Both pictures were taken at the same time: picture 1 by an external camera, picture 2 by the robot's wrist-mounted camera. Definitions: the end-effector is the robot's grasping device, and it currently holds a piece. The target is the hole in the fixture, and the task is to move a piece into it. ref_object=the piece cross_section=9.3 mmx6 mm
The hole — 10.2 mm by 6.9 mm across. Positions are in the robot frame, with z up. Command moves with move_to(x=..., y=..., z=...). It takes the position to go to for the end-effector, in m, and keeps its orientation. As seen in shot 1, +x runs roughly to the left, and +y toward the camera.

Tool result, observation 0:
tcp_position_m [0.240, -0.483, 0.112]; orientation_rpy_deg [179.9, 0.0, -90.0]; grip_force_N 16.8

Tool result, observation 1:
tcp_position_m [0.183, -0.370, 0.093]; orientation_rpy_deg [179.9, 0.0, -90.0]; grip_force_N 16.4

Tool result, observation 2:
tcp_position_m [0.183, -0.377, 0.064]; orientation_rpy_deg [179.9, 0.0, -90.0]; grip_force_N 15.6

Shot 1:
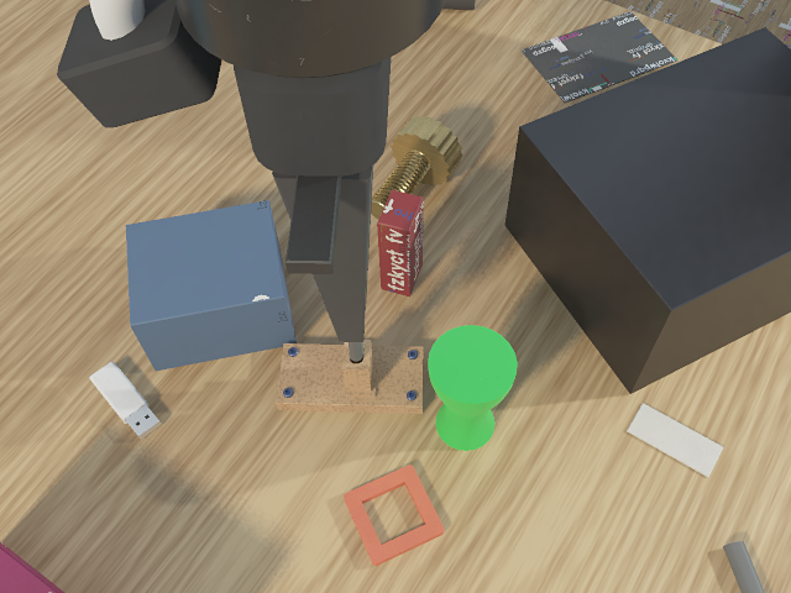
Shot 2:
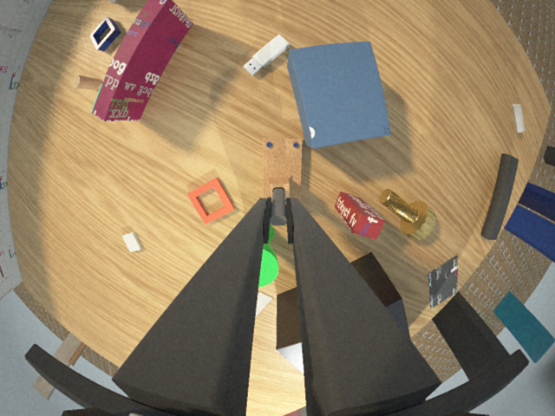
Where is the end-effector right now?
[0.183, -0.377, 0.064]
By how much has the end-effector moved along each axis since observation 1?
[0.000, -0.007, -0.029]
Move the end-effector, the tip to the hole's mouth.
move_to(x=0.183, y=-0.377, z=0.062)
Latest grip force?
15.6 N
